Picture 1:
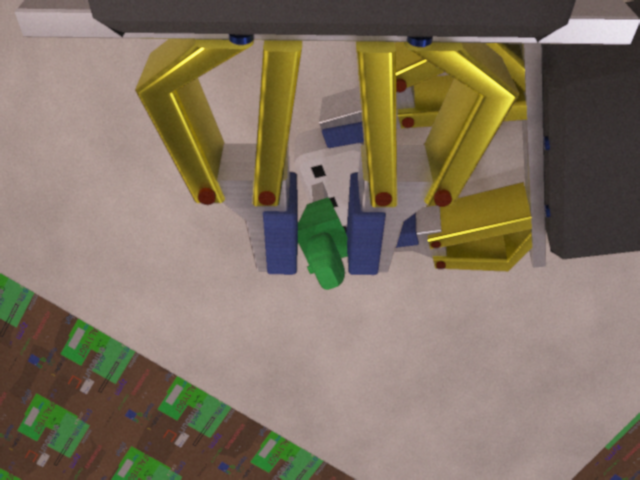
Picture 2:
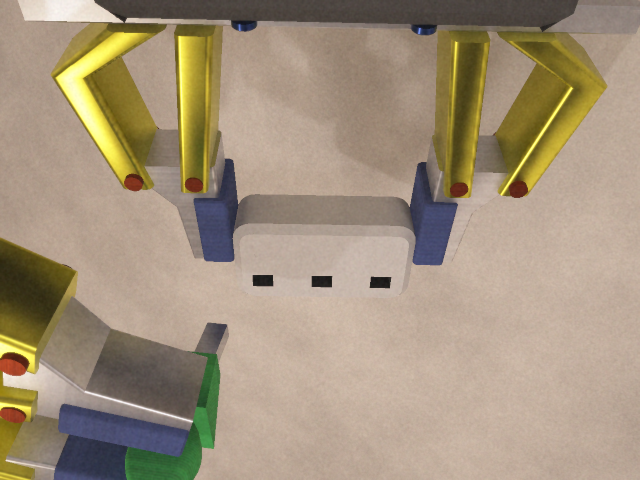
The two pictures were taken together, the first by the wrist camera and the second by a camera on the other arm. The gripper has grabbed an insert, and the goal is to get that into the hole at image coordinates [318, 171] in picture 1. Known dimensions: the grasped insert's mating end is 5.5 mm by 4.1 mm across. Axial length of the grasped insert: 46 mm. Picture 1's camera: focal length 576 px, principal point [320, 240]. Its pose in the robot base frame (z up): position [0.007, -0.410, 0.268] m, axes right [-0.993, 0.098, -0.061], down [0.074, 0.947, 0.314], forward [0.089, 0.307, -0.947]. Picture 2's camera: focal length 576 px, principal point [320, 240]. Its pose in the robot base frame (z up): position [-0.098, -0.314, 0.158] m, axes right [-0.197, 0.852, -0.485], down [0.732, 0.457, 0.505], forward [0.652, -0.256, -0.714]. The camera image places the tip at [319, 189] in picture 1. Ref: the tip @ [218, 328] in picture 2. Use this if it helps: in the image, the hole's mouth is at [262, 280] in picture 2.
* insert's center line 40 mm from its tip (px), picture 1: [326, 264]
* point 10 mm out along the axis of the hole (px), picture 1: [318, 189]
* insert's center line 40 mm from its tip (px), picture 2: [161, 463]
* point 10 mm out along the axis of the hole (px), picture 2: [260, 305]
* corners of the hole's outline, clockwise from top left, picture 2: [252, 274], [273, 275], [273, 286], [253, 286]
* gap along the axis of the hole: 22 mm
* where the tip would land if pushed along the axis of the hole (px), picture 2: [228, 272]
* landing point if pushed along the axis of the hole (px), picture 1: [318, 150]
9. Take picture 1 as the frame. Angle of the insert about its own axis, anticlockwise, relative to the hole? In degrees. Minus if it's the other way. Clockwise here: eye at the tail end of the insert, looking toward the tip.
3
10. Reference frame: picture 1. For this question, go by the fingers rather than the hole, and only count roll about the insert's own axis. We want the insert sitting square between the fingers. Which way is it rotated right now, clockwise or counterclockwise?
Right now it's rotated counterclockwise, by 20°.
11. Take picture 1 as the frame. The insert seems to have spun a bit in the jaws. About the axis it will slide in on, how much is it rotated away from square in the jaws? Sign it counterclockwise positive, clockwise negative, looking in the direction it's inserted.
20°
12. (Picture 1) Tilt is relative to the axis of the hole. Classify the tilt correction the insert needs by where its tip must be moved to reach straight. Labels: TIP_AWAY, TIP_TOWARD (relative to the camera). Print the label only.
TIP_TOWARD
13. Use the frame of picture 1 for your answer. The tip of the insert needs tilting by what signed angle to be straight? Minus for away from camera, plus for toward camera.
+10°
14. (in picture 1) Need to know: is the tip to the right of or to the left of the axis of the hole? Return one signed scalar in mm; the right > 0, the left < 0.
0
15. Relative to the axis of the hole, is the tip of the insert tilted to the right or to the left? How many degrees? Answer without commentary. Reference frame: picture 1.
left, 2°
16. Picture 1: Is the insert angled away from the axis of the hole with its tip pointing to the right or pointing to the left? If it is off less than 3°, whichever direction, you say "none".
none
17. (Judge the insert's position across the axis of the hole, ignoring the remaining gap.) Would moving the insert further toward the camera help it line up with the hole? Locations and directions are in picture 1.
No
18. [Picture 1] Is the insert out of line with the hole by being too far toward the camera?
Yes
